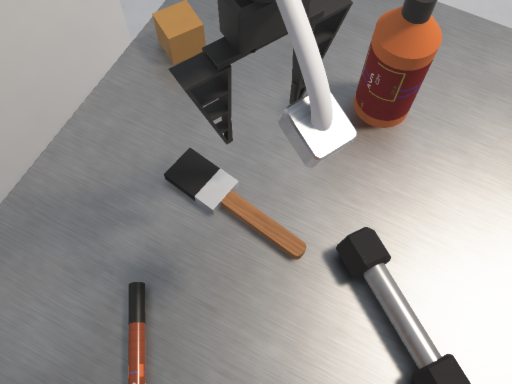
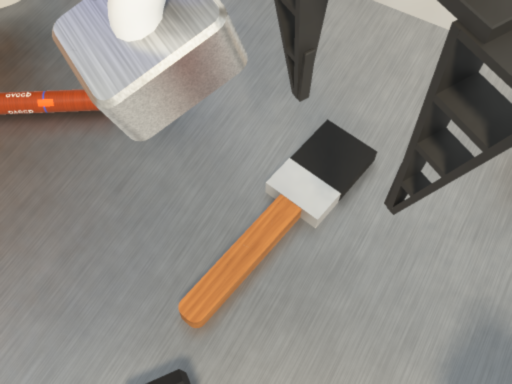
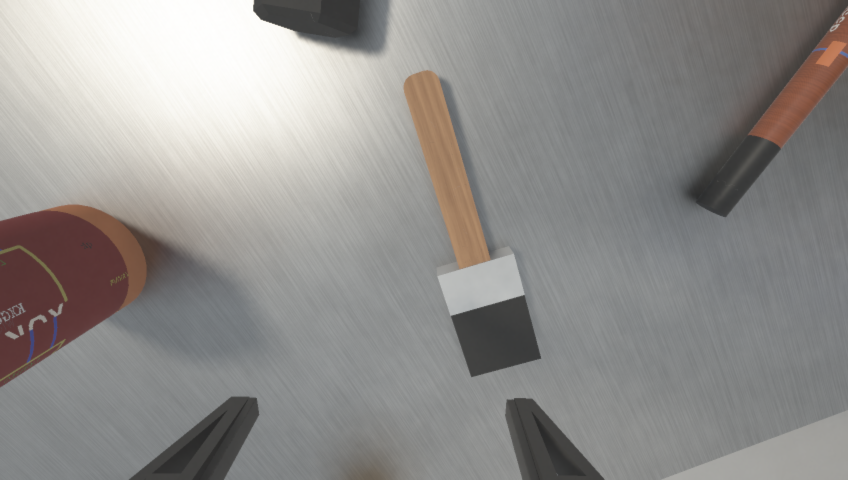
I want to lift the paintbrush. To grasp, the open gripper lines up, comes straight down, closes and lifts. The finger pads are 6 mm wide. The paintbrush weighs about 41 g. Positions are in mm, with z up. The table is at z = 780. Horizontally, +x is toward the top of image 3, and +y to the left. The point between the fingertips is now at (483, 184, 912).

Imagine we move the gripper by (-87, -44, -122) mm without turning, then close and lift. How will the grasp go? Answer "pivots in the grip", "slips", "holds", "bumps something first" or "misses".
misses

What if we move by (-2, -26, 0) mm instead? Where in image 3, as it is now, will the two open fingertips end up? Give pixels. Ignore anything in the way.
(358, 411) and (603, 412)

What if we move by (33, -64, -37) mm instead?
(490, 239) and (688, 241)

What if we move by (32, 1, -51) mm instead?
(301, 232) and (480, 233)

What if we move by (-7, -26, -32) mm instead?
(373, 355) and (559, 356)

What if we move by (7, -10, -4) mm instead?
(299, 371) and (541, 373)

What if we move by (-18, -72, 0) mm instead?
(529, 459) and (762, 460)

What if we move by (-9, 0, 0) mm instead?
(263, 432) and (503, 433)
